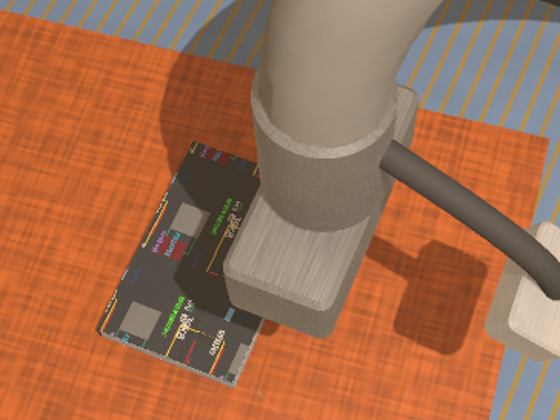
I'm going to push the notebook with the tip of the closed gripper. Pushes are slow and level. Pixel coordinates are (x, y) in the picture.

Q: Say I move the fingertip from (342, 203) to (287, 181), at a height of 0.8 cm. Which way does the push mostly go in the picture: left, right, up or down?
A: left

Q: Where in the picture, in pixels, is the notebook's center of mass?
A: (212, 259)

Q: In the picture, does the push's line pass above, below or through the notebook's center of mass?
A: Above it

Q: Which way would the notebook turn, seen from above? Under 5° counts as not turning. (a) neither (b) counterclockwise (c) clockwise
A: b
